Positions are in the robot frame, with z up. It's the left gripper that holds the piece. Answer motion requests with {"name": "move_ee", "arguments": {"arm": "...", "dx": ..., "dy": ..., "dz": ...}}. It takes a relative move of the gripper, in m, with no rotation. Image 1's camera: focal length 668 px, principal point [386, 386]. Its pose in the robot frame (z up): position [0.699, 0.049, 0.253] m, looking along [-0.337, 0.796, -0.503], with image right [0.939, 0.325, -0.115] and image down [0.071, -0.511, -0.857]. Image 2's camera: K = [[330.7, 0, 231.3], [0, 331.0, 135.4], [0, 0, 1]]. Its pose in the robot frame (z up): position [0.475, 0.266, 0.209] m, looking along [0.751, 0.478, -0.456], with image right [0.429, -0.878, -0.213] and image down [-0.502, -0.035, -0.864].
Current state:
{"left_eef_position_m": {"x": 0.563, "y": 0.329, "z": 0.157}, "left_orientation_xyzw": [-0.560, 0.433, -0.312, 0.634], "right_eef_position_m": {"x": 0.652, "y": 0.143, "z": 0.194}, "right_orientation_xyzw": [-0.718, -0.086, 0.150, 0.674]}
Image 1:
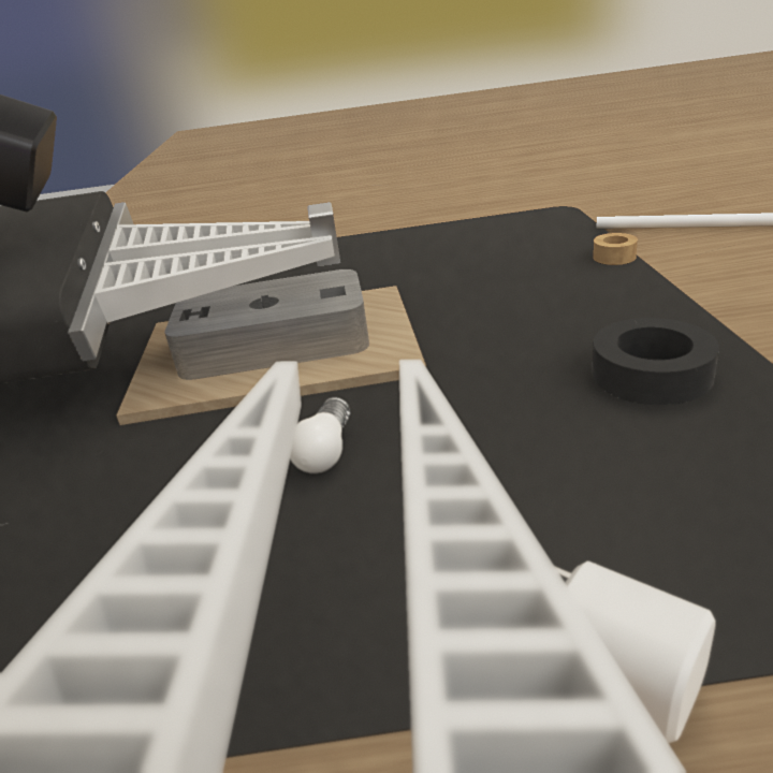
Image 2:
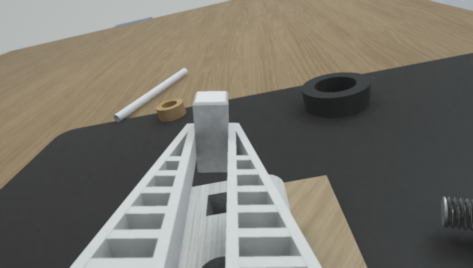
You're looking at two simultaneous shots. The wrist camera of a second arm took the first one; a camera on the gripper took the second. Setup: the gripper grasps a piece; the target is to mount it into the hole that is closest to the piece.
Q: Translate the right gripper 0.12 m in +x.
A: {"name": "move_ee", "arguments": {"arm": "right", "dx": 0.120, "dy": 0.000, "dz": 0.000}}
